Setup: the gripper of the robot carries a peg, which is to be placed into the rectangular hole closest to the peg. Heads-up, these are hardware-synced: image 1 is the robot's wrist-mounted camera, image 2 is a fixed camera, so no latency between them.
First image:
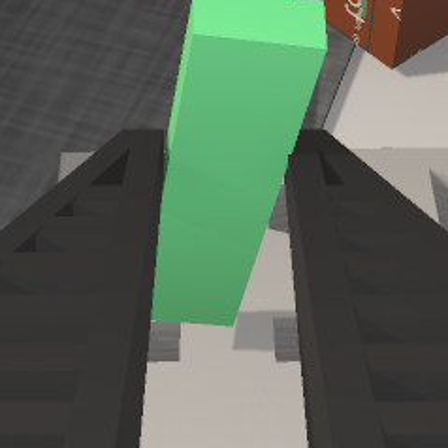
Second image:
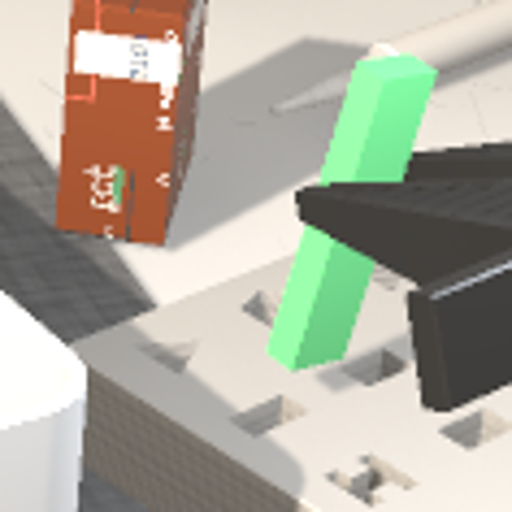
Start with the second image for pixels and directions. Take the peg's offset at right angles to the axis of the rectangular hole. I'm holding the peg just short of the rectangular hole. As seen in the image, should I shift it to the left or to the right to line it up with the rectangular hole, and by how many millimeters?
To the left, 5.2 mm

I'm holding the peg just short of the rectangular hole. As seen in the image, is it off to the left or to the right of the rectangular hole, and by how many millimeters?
To the right, 5.2 mm

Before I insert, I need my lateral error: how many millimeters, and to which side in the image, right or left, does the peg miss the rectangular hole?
5.2 mm, right

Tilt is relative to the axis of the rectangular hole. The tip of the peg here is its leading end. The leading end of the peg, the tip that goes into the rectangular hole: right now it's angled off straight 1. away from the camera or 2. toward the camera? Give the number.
2

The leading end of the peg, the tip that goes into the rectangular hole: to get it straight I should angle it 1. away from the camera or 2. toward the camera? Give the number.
1

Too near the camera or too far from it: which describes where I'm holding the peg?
Too far from it.

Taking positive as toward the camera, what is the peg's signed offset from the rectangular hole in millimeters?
-6.4 mm

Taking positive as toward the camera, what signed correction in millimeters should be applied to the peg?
+6.4 mm

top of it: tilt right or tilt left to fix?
left

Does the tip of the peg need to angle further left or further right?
Further right
